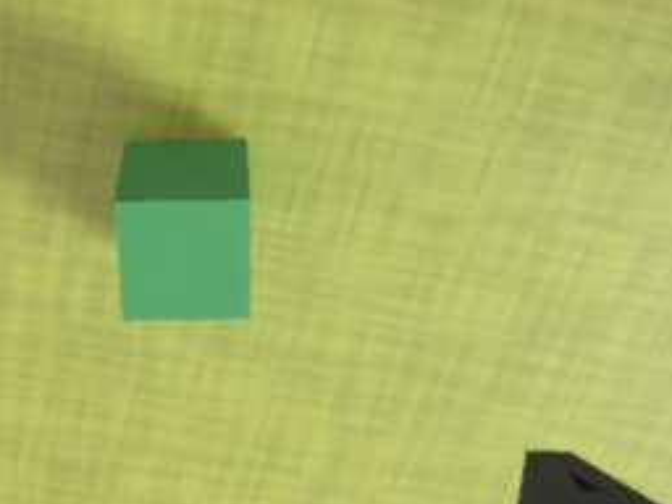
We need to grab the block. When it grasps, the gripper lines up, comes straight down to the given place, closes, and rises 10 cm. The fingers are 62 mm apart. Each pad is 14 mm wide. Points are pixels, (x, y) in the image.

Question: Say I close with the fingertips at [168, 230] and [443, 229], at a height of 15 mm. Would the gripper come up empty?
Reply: Yes
